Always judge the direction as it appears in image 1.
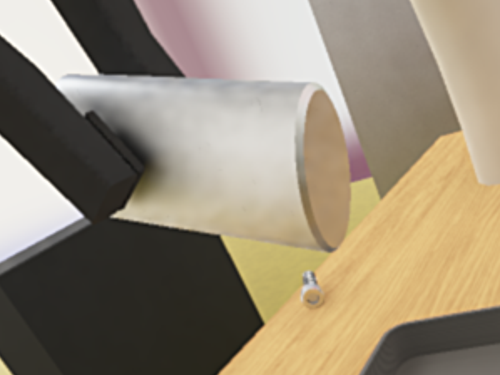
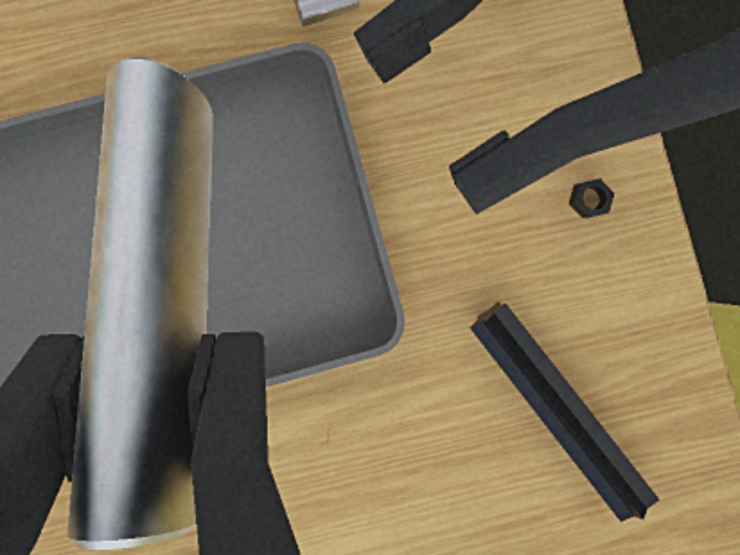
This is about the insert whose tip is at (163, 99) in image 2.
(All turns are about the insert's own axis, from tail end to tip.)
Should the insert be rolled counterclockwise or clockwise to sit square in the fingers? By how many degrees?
counterclockwise, 6.0°
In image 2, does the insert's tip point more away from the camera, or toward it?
away
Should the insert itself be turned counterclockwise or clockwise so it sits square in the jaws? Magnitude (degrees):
counterclockwise, 6.0°
